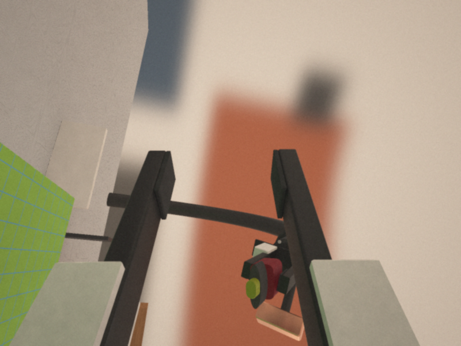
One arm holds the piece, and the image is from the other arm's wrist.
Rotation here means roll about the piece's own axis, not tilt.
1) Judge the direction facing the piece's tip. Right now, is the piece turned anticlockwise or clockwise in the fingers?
anticlockwise
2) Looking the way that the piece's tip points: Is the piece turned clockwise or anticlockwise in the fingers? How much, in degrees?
clockwise, 15°
